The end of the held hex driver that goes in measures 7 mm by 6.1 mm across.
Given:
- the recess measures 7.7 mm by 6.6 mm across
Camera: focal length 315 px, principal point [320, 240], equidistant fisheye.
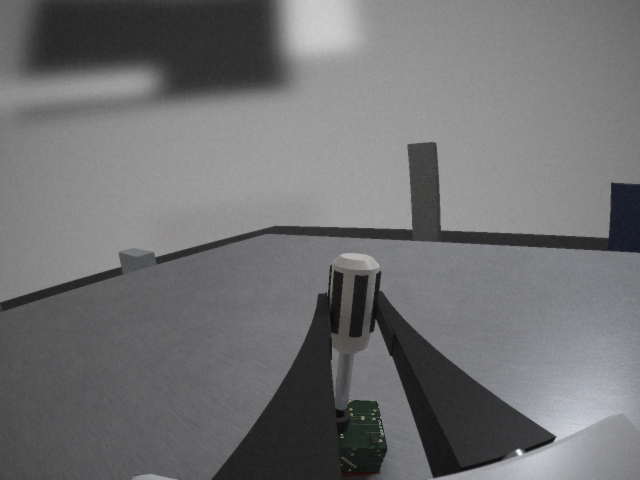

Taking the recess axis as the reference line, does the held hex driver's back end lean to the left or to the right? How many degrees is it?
3 degrees left
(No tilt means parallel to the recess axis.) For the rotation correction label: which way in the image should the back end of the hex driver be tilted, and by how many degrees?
Right, 3°
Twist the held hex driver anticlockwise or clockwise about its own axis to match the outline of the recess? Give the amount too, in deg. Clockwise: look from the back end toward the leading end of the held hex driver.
2 degrees clockwise
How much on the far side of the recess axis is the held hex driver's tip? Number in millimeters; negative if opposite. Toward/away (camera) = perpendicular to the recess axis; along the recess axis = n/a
-2.4
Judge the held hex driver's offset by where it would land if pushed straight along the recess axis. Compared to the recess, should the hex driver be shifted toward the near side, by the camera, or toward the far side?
Toward the far side, 2.4 mm.
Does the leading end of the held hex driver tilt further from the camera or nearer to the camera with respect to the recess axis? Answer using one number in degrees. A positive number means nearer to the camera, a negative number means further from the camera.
+1
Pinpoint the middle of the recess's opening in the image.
[337, 413]
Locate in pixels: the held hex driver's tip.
[340, 406]
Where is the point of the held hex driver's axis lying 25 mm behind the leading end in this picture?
[345, 364]
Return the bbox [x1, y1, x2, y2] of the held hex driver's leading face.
[334, 402, 346, 410]
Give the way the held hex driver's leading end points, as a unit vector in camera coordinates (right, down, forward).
[-0.06, 0.98, 0.17]
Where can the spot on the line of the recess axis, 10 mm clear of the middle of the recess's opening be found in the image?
[340, 398]
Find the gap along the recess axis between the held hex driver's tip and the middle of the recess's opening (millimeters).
7.0
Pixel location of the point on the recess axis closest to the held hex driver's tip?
[339, 403]
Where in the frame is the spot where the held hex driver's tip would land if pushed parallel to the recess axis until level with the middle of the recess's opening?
[338, 416]
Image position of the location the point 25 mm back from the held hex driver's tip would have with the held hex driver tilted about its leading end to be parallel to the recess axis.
[348, 365]
